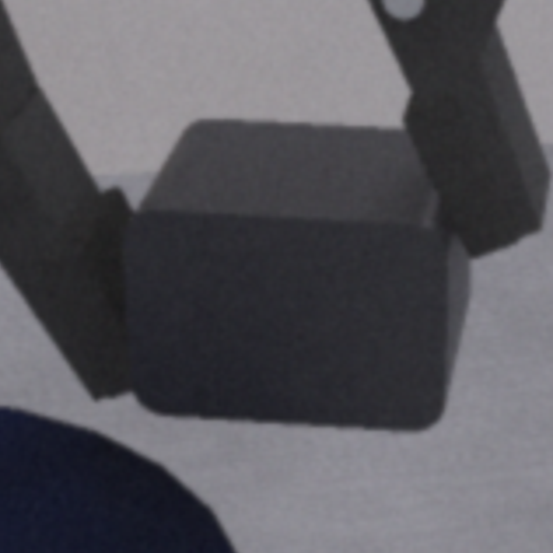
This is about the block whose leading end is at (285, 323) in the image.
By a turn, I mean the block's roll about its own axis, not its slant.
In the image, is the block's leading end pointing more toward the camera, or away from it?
Toward
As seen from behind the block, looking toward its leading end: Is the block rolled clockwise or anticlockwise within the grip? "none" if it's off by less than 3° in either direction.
Anticlockwise
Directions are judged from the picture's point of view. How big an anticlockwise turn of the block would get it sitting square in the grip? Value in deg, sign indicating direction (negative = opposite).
26
